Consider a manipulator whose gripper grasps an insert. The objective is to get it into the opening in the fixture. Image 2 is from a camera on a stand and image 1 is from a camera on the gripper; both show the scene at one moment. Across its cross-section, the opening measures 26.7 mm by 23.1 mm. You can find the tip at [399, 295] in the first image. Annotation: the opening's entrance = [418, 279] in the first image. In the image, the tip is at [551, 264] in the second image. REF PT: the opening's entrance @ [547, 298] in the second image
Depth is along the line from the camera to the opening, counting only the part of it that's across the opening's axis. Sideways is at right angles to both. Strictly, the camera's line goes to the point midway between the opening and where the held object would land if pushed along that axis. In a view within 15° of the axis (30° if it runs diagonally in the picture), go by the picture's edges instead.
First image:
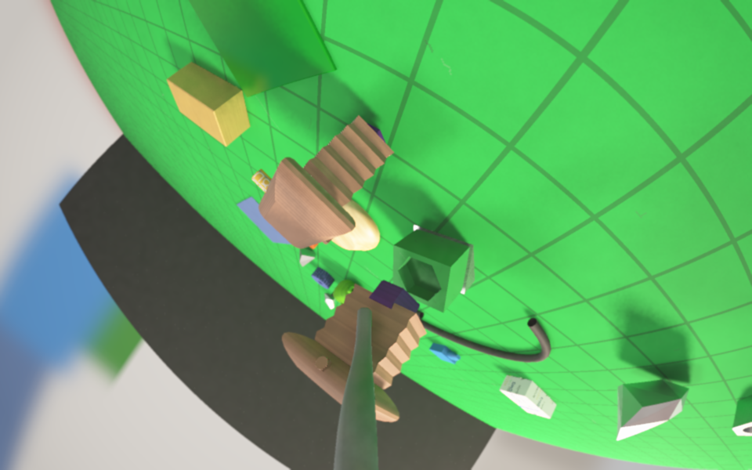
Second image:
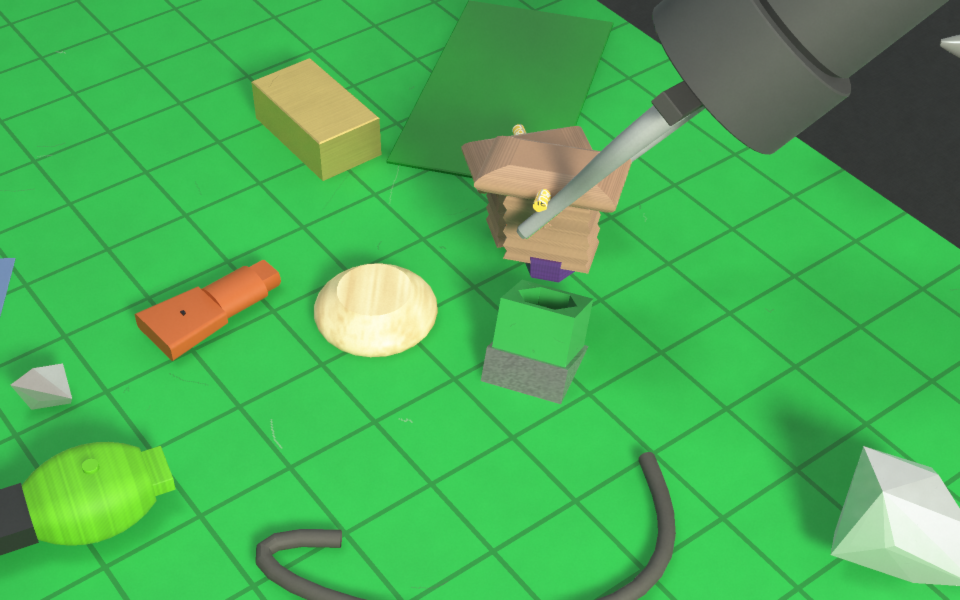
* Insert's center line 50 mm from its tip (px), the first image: [336, 380]
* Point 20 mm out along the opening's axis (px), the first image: [396, 300]
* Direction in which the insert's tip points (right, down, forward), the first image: [0.58, -0.71, 0.40]
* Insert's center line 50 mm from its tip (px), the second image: [553, 170]
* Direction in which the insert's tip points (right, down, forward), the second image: [0.01, 0.74, 0.68]
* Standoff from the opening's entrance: 15.3 mm
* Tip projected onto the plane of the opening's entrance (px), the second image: [544, 298]
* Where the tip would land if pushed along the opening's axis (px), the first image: [416, 279]

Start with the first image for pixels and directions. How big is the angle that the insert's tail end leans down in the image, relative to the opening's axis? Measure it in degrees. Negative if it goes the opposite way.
12

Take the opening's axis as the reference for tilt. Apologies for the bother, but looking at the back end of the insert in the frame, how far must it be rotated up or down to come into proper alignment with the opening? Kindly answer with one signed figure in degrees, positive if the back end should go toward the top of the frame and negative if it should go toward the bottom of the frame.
+12°

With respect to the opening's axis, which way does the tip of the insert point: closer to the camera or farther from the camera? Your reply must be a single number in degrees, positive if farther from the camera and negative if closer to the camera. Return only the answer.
-22

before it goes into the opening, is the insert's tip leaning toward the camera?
yes

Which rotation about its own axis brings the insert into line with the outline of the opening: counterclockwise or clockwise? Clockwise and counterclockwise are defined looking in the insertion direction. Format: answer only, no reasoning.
Clockwise

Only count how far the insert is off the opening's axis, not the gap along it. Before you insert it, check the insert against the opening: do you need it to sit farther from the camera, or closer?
Closer

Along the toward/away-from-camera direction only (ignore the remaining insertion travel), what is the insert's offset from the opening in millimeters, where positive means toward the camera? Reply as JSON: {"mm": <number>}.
{"mm": -1.2}
